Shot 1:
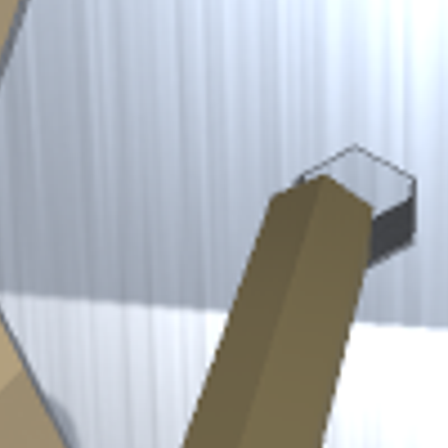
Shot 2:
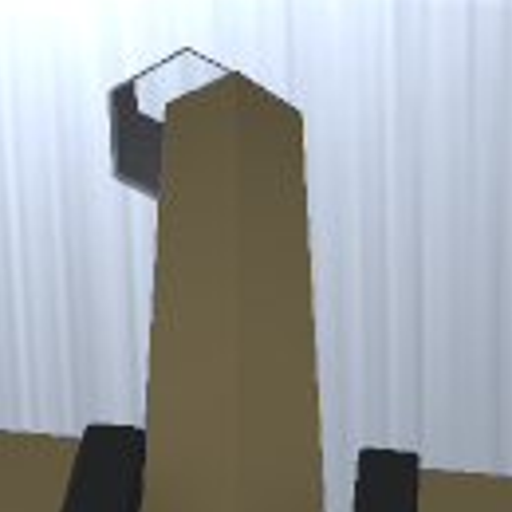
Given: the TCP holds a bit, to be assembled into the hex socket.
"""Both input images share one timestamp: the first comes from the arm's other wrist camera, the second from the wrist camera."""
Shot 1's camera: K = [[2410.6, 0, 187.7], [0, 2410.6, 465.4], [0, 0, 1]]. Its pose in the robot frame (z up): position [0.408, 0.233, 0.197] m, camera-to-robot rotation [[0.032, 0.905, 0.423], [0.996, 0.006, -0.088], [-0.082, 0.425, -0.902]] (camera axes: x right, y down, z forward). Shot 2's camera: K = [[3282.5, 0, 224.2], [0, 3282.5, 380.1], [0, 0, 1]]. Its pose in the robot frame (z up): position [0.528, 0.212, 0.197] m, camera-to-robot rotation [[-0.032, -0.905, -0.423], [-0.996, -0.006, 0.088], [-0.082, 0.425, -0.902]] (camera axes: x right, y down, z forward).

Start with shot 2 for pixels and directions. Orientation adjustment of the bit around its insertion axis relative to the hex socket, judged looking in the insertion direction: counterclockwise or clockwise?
counterclockwise

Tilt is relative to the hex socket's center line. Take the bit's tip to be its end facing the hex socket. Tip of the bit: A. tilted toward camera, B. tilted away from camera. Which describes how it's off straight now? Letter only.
B

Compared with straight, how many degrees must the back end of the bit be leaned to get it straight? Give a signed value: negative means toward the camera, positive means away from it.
+3°

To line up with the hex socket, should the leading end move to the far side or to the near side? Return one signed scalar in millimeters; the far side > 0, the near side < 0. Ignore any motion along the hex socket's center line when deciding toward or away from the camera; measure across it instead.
+1

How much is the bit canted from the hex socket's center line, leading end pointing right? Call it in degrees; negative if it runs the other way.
-4

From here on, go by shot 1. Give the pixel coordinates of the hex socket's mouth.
(355, 211)

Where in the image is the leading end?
(320, 225)

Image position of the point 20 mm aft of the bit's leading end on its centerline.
(285, 342)

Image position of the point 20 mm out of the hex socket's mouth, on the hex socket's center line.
(349, 314)

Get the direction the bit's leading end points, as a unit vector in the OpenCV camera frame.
[0.16, -0.46, 0.87]

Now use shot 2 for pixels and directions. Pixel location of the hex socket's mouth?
(190, 134)

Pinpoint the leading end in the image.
(230, 142)

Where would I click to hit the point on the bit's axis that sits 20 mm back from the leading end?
(230, 277)

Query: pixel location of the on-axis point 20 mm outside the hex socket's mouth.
(151, 282)

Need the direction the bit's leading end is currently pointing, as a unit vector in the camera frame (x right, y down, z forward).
[0.00, -0.39, 0.92]

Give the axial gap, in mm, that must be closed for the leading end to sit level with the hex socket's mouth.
2 mm

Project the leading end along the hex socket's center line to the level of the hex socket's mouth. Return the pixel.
(234, 128)

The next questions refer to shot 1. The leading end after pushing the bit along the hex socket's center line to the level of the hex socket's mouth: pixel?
(321, 216)
